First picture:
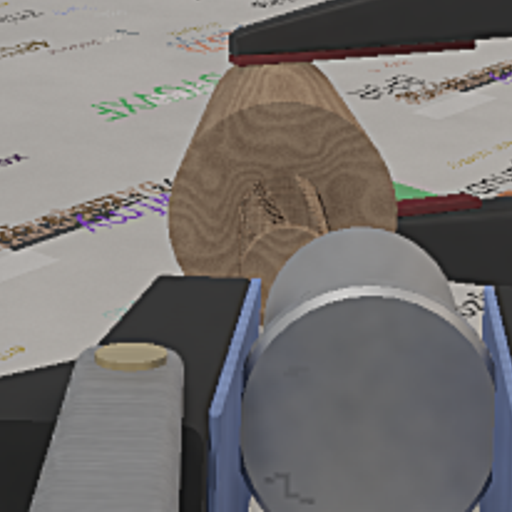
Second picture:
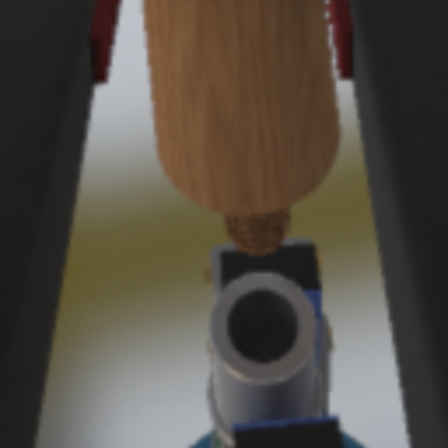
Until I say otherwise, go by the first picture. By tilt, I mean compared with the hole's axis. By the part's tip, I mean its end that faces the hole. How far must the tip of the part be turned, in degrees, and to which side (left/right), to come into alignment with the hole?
2 degrees, left

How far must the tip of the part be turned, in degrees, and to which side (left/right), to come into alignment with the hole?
2 degrees, left

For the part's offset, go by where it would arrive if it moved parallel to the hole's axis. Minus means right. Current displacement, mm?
6.6 mm

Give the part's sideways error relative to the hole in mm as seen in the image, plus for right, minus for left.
-6.6 mm

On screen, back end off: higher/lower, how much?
Higher, 2°
